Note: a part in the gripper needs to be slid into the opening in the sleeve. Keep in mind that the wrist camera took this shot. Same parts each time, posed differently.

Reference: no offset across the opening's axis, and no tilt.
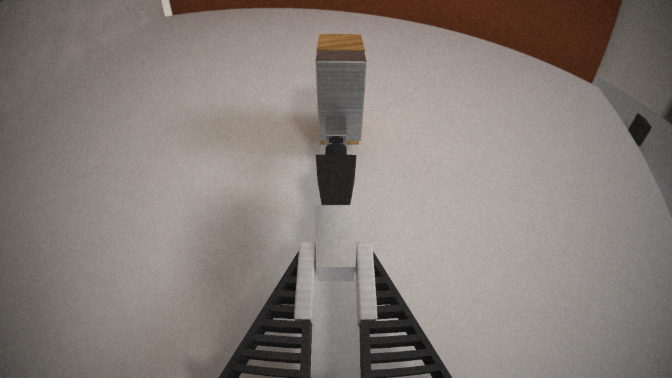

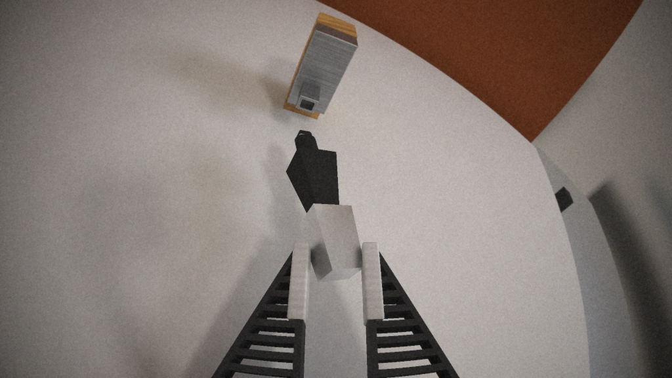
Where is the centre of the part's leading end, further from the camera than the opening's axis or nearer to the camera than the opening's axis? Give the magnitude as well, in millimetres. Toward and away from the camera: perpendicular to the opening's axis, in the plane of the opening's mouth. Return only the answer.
Further, 1 mm
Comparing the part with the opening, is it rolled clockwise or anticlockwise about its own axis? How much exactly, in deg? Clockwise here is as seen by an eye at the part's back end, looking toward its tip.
Clockwise, 3°
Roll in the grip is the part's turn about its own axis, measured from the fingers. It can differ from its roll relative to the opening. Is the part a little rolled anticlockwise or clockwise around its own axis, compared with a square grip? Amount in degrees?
Clockwise, 27°
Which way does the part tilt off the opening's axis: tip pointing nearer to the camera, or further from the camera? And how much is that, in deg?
Nearer, 5°
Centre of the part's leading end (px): (303, 133)
